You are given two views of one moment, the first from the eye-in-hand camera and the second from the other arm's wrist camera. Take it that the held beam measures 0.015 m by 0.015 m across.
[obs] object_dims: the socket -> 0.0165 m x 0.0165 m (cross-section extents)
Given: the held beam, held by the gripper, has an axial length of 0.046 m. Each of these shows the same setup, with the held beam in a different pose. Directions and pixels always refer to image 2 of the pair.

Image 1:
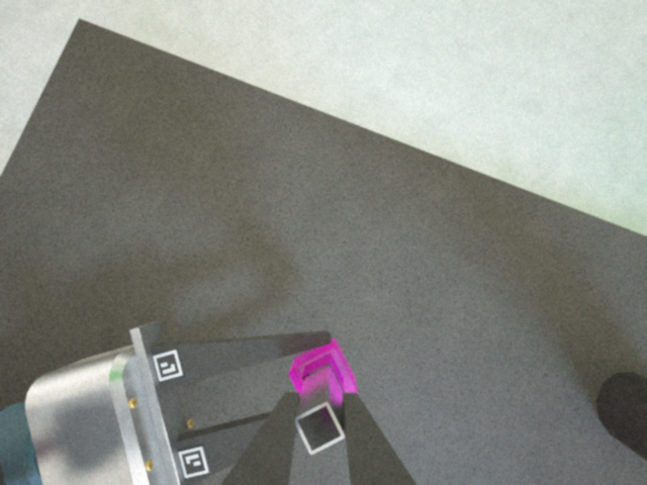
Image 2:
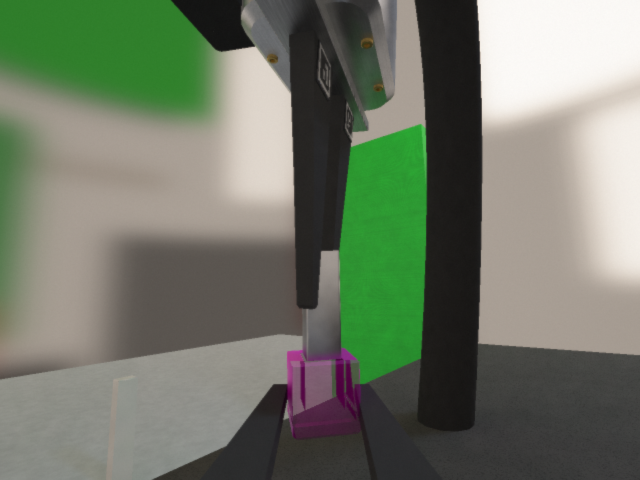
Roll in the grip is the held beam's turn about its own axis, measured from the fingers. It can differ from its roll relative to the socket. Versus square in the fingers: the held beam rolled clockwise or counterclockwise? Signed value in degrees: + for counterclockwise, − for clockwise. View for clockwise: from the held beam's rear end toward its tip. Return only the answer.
28
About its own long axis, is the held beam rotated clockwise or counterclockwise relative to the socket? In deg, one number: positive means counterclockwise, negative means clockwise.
0
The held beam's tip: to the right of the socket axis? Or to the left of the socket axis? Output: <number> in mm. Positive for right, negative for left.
0.2
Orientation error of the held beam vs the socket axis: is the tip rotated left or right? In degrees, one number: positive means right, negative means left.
0

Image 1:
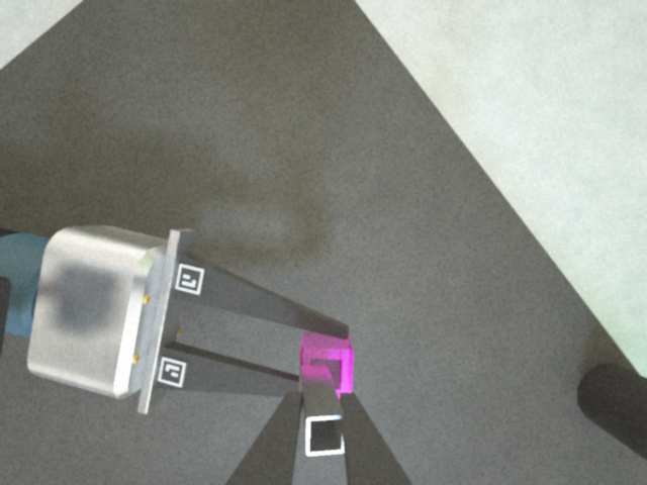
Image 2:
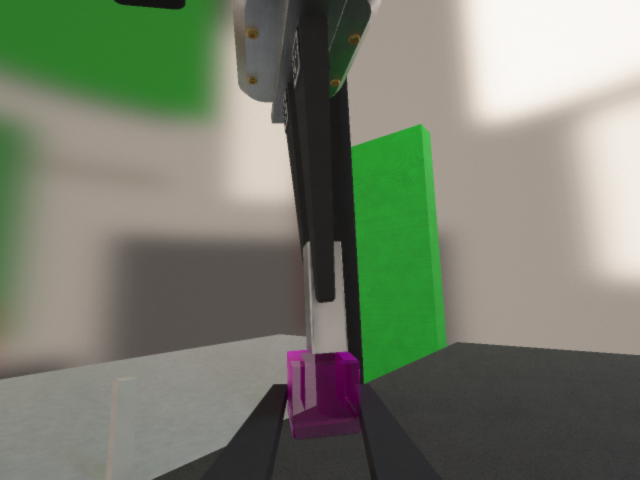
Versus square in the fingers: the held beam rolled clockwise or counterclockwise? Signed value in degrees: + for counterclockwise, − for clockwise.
0
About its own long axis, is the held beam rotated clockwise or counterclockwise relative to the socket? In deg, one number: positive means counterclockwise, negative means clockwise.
1
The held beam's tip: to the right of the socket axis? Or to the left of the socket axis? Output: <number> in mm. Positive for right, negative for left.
2.5
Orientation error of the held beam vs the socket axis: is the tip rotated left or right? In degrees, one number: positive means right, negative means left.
2

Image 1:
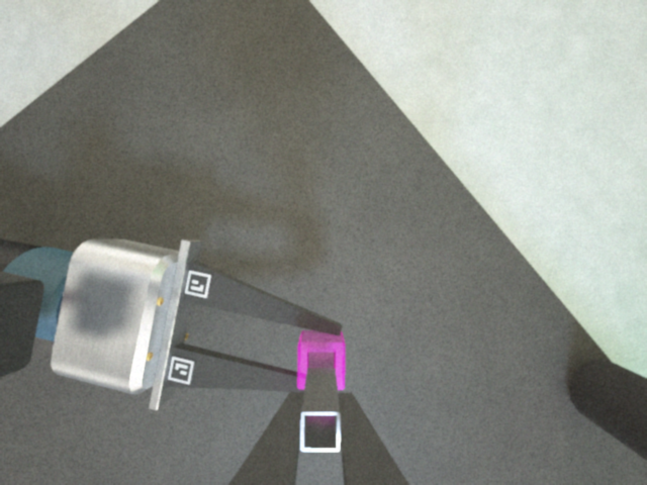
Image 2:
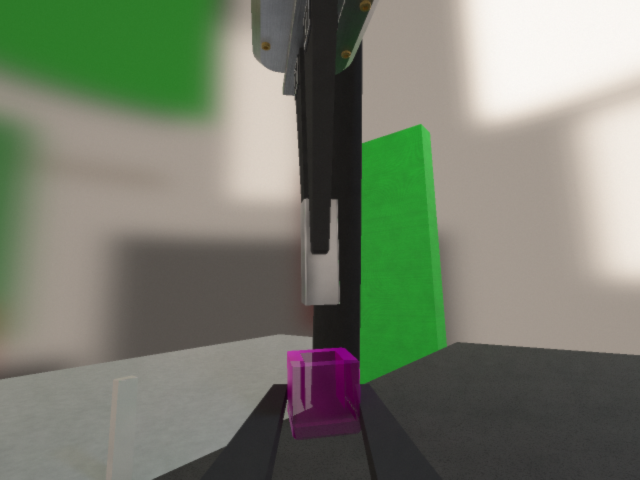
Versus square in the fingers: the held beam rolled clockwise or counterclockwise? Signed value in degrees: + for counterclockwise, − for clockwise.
0
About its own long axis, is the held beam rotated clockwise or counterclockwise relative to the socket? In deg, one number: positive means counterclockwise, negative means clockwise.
0
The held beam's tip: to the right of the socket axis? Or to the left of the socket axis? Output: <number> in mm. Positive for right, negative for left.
0.0
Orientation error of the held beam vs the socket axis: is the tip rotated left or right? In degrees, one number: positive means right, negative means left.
0

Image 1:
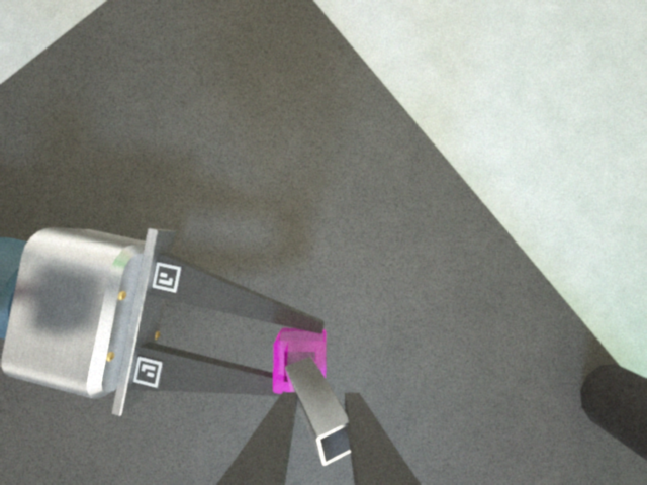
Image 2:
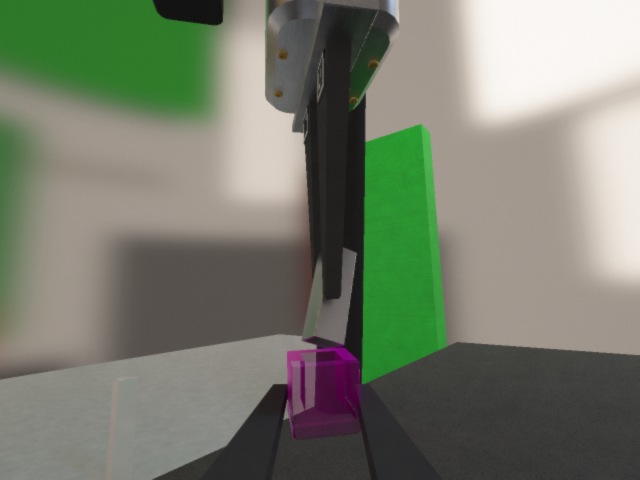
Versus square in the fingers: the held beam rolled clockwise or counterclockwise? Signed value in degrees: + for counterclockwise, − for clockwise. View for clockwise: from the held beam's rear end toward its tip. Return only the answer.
11
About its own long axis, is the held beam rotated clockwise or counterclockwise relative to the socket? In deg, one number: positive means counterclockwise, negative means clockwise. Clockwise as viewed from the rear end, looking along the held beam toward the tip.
14
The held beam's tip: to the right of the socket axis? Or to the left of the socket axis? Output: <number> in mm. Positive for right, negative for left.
0.7
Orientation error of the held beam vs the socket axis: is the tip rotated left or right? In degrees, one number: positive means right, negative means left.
-11

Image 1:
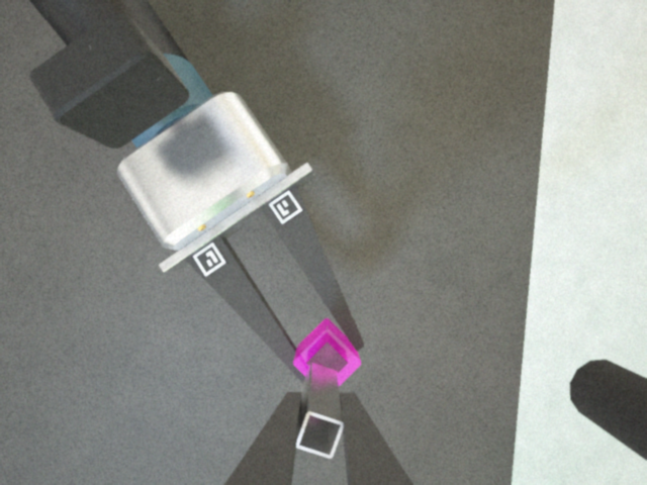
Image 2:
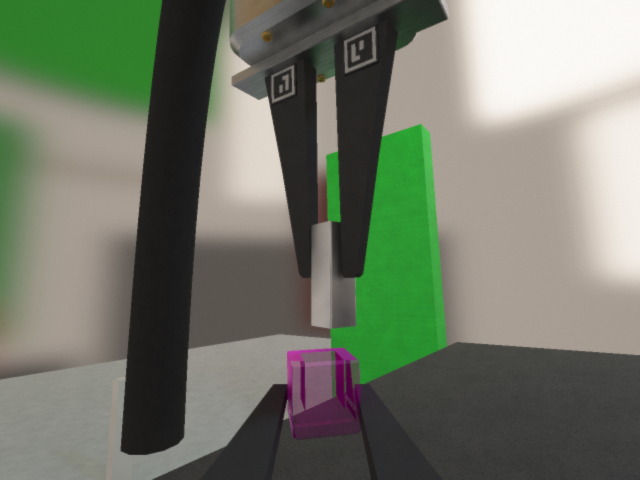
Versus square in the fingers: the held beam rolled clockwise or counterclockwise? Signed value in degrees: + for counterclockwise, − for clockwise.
-19
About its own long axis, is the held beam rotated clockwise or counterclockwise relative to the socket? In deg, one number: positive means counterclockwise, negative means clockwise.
26
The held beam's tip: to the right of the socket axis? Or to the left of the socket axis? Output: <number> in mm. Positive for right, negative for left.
5.8
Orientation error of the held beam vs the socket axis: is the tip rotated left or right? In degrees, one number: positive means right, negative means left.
-1
